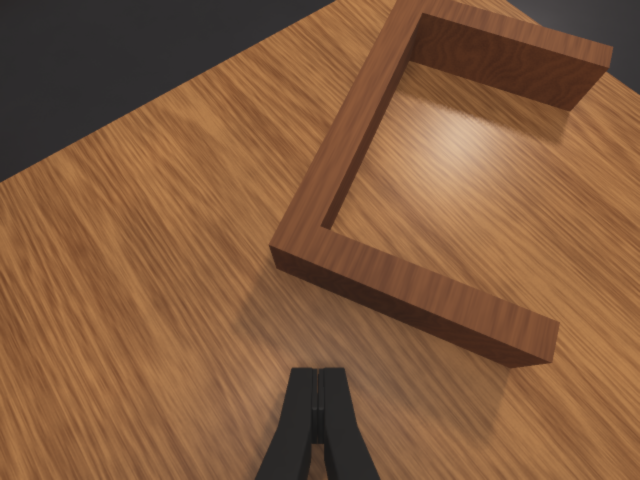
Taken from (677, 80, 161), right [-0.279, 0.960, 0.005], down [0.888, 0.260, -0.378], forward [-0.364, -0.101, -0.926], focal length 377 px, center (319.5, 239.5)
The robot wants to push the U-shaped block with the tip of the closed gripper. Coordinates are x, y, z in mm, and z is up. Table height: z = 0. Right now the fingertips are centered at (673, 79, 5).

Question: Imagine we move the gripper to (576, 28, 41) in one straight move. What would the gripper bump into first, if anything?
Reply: The U-shaped block

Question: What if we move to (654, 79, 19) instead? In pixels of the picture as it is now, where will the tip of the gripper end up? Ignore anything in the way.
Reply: (332, 330)

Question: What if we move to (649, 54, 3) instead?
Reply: (277, 306)

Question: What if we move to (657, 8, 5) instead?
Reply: (165, 294)
